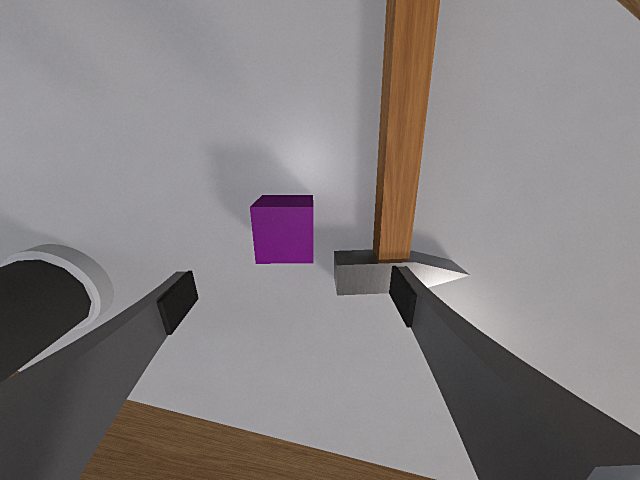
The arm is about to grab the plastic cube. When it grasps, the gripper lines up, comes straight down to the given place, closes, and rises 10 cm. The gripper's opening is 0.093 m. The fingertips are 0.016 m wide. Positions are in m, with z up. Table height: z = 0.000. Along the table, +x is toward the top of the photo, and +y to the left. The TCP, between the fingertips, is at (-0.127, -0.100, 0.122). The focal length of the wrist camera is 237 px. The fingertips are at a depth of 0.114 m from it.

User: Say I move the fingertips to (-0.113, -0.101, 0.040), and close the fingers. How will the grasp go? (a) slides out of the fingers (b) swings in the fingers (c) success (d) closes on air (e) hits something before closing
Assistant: c
